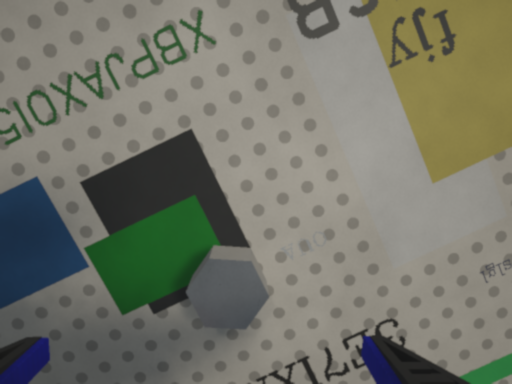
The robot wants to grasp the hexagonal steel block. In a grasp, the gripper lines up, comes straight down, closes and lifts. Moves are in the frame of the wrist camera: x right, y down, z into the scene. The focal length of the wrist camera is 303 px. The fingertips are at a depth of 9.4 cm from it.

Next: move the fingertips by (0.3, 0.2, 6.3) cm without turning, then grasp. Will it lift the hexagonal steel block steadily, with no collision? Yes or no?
Yes

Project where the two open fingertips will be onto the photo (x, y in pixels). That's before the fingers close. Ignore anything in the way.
(139, 289) and (324, 289)
